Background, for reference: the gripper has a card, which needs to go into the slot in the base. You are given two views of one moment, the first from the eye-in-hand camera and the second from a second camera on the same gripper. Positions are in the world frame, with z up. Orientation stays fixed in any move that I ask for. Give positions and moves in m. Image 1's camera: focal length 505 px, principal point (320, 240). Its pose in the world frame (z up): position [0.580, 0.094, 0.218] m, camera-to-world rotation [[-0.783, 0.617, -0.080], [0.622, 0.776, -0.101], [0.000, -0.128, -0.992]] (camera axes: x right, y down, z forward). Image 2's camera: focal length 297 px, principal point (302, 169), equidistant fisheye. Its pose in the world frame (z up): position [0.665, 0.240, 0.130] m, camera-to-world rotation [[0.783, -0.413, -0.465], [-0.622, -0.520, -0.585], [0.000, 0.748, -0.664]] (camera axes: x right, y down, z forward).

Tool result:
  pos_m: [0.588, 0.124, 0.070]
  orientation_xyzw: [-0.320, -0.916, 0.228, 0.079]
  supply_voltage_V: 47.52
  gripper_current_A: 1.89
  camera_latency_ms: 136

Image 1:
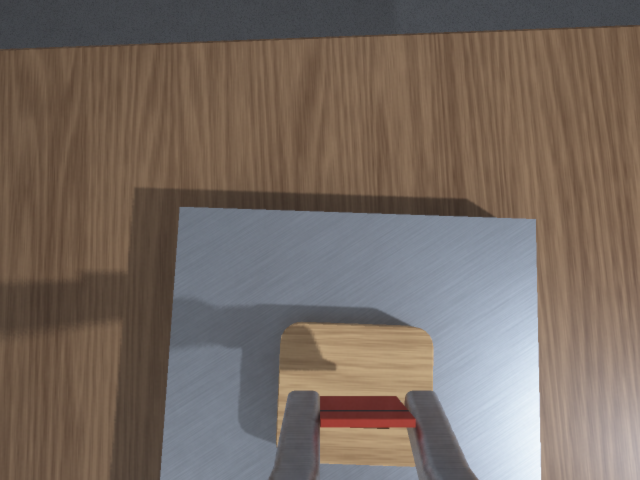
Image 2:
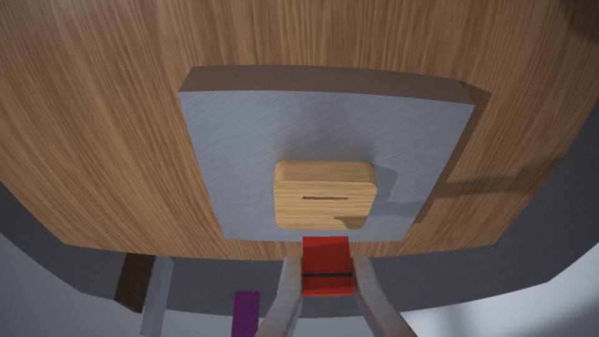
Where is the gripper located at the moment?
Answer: [0.588, 0.124, 0.070]

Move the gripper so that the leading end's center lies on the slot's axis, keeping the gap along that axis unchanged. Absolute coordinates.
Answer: [0.595, 0.133, 0.070]

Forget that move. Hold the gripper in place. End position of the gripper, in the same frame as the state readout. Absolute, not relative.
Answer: [0.588, 0.124, 0.070]
